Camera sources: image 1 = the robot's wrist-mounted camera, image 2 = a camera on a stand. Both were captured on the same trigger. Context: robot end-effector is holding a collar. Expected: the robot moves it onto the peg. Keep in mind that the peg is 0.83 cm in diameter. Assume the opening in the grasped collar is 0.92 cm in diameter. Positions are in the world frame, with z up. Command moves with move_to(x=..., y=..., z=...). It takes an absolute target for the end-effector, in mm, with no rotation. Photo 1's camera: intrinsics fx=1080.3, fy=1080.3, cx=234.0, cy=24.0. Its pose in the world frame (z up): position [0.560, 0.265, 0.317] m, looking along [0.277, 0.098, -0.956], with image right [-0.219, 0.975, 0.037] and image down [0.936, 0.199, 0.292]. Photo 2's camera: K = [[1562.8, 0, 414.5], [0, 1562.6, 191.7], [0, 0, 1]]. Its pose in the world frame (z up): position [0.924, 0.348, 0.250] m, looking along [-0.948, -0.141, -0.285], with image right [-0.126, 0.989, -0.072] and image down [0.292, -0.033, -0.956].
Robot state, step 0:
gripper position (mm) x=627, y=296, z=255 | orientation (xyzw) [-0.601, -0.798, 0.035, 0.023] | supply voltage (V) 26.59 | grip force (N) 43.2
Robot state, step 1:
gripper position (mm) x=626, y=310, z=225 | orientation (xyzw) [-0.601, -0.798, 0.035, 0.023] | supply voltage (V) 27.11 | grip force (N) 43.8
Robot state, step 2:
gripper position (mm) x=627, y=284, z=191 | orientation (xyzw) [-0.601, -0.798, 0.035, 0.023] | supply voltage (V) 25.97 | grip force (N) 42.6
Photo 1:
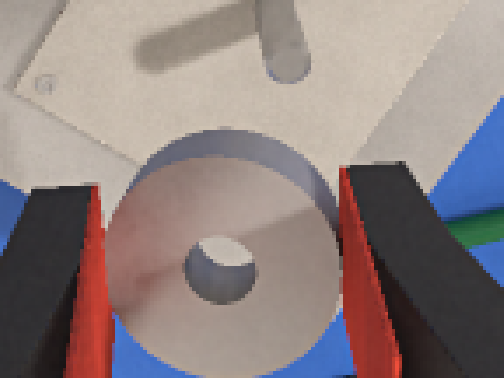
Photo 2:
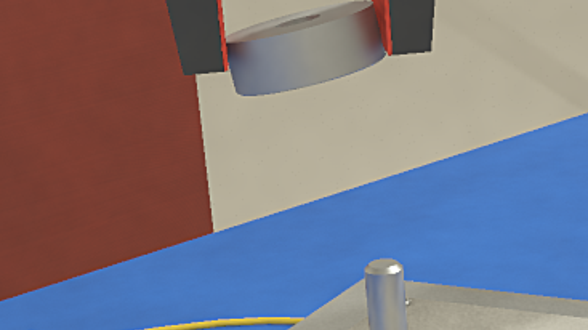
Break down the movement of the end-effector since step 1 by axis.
x=1, y=-26, z=-34
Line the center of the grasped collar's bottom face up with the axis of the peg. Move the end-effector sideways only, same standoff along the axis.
move_to(x=616, y=293, z=191)
